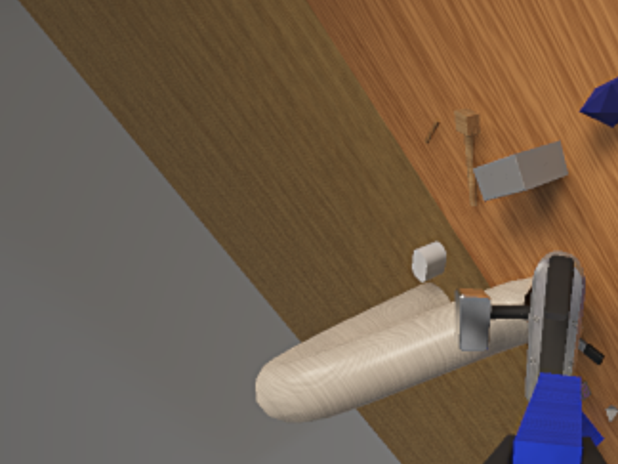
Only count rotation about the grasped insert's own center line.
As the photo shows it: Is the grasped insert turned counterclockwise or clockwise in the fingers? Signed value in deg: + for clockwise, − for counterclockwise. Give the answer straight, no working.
4
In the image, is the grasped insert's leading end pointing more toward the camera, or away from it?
Away
